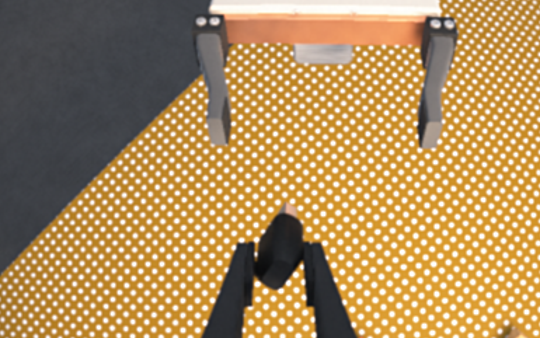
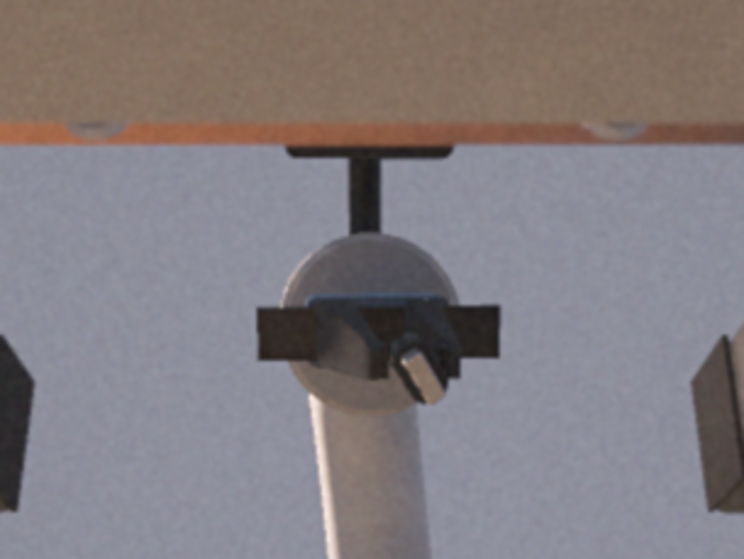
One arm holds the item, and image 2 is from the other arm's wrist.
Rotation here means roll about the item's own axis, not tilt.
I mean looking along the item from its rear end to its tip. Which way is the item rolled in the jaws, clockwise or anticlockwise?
clockwise
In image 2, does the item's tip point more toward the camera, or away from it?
toward
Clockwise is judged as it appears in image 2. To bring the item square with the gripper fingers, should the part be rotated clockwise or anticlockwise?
clockwise
